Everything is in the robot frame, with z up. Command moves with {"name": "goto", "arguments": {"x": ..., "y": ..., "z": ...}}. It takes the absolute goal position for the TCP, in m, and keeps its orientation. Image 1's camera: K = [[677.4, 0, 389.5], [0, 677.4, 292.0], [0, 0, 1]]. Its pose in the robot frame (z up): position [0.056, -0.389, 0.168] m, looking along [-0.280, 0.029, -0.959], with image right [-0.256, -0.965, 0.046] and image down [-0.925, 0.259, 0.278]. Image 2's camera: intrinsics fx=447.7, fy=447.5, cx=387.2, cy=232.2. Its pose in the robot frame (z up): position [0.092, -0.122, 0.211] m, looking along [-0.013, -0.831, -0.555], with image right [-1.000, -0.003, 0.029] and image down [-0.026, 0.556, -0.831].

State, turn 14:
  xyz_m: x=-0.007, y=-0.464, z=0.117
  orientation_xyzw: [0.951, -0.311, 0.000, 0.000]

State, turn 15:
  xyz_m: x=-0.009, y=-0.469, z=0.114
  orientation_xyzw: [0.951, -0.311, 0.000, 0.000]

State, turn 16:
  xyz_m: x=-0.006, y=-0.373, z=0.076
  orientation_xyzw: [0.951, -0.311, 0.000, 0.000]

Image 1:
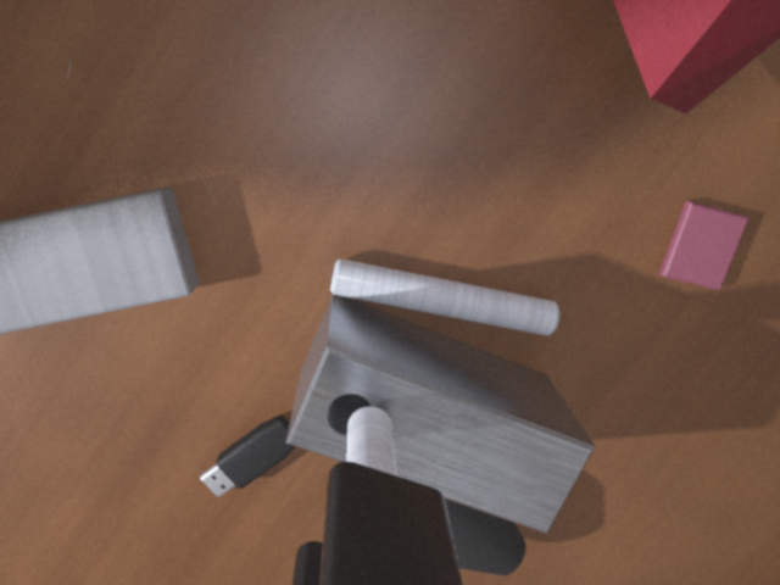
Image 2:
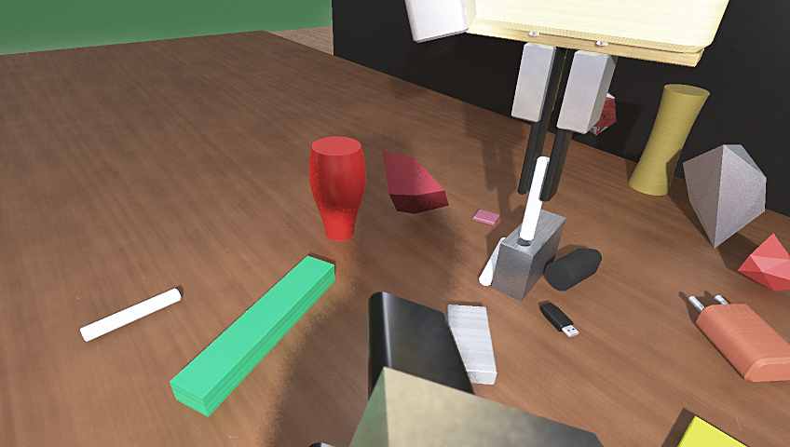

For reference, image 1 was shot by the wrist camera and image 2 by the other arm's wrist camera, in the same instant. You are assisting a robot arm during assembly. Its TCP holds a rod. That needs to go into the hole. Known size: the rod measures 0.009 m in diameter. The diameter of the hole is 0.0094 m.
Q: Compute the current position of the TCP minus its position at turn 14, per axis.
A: x=0.001, y=0.091, z=-0.041
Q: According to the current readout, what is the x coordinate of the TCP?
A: -0.006
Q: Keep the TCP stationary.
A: {"name": "goto", "arguments": {"x": -0.006, "y": -0.373, "z": 0.076}}
